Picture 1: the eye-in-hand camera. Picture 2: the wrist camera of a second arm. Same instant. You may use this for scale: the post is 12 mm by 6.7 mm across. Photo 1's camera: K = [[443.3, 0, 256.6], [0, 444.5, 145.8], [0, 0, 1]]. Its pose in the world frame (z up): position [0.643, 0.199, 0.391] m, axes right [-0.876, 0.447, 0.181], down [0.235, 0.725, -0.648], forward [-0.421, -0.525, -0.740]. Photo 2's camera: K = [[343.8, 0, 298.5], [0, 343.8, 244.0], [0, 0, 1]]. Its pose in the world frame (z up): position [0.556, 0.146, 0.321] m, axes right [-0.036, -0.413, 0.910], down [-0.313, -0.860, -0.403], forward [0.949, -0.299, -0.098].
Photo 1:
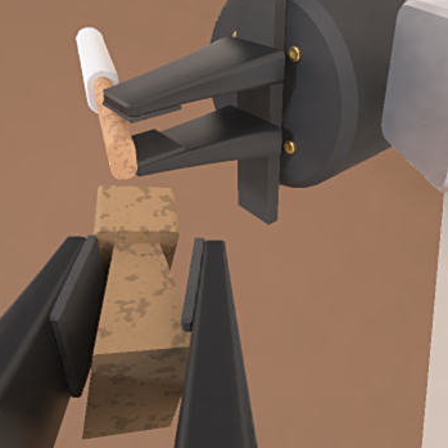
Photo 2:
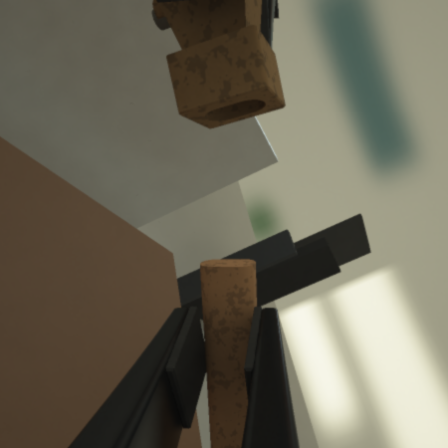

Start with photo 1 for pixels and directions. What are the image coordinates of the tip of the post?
(122, 159)

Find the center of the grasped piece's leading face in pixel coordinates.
(131, 221)

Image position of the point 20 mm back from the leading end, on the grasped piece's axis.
(134, 312)

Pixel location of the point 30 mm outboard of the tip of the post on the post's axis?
(141, 224)

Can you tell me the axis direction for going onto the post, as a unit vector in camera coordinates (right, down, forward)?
[-0.37, -0.41, 0.83]

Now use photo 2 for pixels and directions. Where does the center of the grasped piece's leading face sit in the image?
(235, 110)

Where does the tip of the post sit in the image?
(228, 262)

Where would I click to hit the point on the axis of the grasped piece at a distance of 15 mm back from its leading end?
(219, 36)

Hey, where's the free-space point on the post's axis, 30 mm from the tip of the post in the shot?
(222, 118)

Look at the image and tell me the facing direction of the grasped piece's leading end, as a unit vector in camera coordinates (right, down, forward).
[0.20, 0.98, 0.07]

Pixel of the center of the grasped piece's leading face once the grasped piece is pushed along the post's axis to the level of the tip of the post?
(240, 260)

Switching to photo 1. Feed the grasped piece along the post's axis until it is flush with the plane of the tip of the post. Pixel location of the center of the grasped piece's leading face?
(113, 152)

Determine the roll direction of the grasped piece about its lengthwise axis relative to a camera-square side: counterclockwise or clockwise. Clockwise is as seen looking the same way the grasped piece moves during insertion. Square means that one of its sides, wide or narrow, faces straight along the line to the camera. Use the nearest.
Clockwise

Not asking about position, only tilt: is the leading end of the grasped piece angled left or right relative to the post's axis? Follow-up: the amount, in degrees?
9 deg right

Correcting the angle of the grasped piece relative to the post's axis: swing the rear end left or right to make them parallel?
Right

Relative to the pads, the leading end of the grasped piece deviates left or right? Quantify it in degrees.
14 deg left

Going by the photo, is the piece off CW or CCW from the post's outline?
It's off 12° CW.

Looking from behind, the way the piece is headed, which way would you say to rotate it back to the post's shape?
Counterclockwise.

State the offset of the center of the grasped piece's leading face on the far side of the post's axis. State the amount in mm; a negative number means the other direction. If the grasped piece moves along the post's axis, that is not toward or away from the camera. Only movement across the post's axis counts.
-2.6

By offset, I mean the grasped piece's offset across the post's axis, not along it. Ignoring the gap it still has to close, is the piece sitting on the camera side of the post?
Yes

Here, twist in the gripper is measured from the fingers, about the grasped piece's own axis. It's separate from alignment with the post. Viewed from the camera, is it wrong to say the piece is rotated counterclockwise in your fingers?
Yes

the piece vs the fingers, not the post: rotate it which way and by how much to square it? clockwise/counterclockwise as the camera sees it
counterclockwise, 14°

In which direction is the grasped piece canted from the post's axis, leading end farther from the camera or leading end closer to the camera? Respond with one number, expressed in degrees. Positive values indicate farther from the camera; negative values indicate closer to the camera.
-11

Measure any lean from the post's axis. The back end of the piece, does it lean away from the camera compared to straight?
Yes
